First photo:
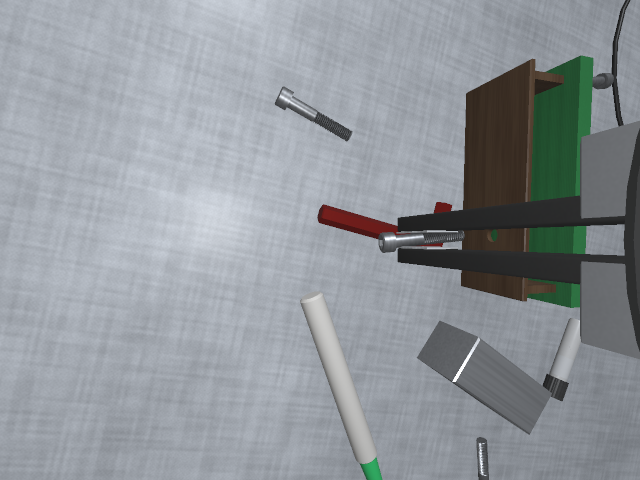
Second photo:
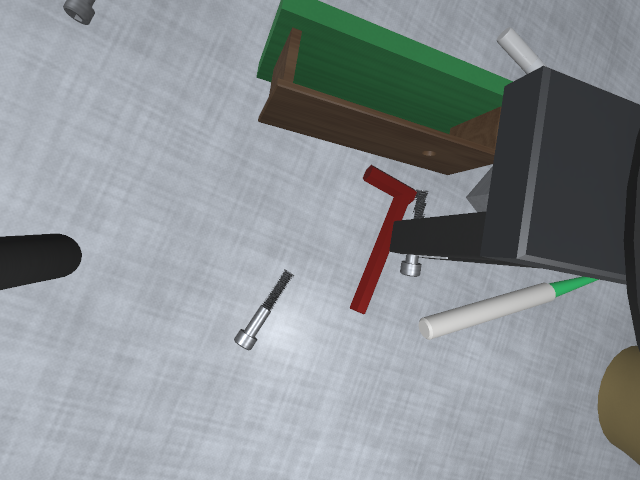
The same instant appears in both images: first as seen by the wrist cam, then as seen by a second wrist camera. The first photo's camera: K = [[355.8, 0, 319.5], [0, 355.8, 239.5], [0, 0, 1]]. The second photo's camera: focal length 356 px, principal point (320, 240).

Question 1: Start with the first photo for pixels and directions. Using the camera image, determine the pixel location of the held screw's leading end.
(461, 234)
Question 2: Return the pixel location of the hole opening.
(492, 235)
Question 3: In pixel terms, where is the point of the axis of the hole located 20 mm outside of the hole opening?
(450, 235)
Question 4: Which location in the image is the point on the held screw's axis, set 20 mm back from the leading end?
(413, 239)
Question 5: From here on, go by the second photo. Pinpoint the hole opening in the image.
(429, 153)
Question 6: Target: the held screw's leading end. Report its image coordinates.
(422, 190)
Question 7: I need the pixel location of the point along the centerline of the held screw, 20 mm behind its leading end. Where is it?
(414, 242)
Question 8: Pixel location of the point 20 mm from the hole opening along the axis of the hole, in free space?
(421, 204)
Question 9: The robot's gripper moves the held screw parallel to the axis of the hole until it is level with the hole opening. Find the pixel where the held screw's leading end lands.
(427, 153)
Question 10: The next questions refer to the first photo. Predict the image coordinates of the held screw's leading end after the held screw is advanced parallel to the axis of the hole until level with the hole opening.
(491, 235)
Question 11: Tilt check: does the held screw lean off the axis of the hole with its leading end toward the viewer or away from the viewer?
Toward
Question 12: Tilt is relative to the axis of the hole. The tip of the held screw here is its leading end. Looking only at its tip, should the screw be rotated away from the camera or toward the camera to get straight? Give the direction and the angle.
Away from the camera, 9°
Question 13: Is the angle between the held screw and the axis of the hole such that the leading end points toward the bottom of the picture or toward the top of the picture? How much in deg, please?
6° up
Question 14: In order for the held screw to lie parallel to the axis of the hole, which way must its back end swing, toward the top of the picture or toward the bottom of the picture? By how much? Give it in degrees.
6° up
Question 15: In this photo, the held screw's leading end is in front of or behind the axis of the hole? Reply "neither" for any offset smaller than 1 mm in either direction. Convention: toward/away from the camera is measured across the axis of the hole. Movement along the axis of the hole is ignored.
neither
